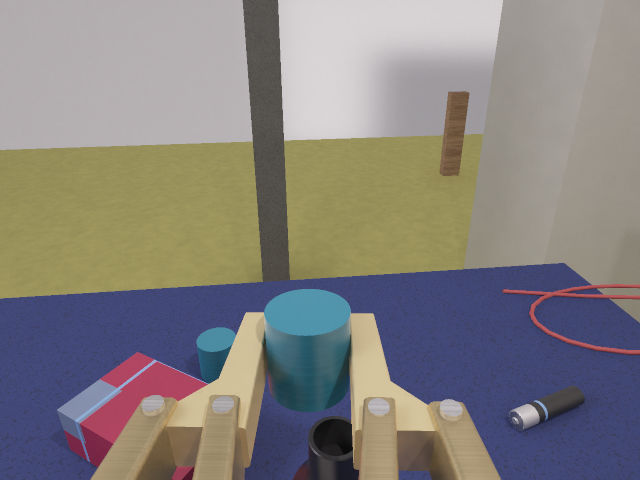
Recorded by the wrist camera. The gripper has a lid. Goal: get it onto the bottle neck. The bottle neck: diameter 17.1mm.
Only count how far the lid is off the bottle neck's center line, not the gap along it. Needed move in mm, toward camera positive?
-0.7 mm

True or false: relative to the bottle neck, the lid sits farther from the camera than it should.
False

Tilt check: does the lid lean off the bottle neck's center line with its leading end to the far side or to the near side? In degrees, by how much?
2.2° to the near side

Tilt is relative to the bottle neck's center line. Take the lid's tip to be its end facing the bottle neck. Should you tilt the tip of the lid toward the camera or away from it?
away

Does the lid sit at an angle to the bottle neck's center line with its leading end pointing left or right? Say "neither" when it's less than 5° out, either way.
neither

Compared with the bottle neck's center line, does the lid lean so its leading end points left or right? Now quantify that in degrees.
0.0°

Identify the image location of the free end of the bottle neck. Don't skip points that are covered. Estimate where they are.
[335, 436]

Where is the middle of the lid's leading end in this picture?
[309, 383]

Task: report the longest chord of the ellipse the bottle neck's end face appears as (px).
55

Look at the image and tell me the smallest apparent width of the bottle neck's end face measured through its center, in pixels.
45

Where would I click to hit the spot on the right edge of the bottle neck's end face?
[363, 436]

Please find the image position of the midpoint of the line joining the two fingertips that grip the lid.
[309, 330]

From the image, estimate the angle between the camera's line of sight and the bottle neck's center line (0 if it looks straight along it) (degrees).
41.0

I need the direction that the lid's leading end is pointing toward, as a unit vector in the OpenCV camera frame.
[0.01, 0.92, 0.40]

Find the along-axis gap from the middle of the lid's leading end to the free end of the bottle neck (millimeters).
22.3

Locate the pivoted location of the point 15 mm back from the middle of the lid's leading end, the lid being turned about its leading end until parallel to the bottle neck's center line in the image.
[308, 341]

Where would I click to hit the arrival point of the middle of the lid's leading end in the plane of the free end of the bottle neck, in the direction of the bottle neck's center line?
[310, 438]
